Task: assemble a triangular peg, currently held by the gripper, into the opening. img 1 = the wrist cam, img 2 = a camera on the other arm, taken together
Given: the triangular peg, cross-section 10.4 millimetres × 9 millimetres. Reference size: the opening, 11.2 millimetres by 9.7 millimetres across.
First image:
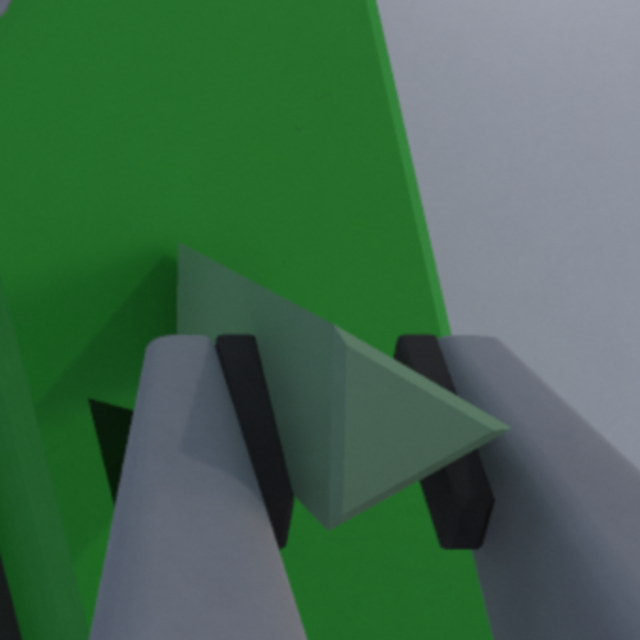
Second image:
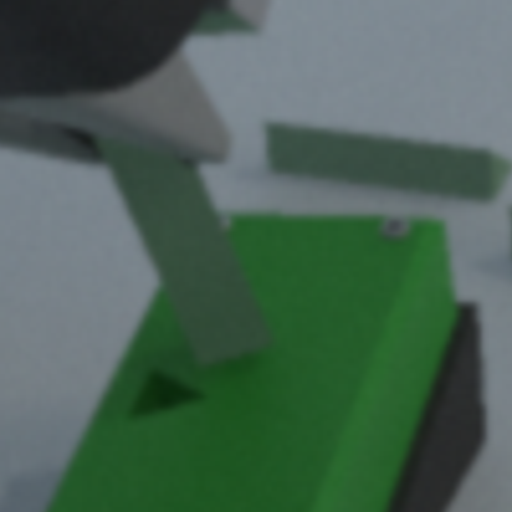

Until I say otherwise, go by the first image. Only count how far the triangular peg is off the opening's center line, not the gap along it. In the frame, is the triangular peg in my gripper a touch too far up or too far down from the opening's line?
up
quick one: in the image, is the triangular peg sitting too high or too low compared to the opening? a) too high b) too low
a
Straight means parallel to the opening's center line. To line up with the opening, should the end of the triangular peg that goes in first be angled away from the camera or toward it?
toward
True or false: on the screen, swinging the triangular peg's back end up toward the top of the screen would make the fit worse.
False
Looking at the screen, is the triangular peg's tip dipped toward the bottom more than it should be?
No
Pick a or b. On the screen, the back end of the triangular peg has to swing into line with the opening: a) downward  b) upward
b
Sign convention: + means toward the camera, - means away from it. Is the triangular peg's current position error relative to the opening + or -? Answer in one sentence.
The error is -.
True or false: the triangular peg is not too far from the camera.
False
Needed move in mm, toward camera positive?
2 mm
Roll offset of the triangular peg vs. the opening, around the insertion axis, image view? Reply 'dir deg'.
cw 14
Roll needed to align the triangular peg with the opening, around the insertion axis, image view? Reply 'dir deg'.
ccw 14
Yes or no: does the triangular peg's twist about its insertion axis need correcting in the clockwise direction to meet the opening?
No
